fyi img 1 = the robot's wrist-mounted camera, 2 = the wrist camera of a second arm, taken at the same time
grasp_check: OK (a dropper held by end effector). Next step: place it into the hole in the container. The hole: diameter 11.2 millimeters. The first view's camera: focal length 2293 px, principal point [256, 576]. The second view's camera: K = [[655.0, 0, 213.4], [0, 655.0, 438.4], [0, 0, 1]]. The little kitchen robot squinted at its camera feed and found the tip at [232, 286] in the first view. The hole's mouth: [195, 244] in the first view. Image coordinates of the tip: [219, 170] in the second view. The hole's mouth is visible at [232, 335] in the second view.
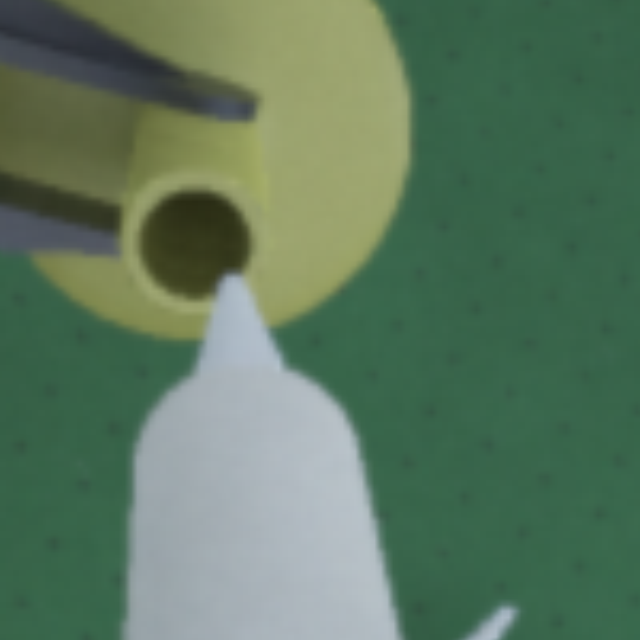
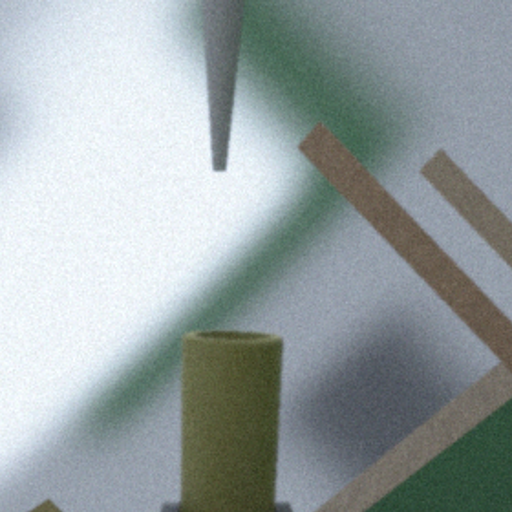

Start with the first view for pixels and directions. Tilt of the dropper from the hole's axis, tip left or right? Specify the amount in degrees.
Left, 1°
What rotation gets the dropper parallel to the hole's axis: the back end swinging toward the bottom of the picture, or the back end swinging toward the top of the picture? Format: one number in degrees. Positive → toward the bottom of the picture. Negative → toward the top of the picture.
0
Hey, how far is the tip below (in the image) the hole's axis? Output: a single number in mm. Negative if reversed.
-2
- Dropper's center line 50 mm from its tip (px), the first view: [247, 476]
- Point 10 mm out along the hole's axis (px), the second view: [234, 263]
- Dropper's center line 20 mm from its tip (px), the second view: [222, 9]
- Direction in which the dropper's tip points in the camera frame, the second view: [-0.02, 0.97, 0.25]
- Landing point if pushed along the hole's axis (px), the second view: [215, 332]
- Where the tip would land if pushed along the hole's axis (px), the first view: [230, 226]
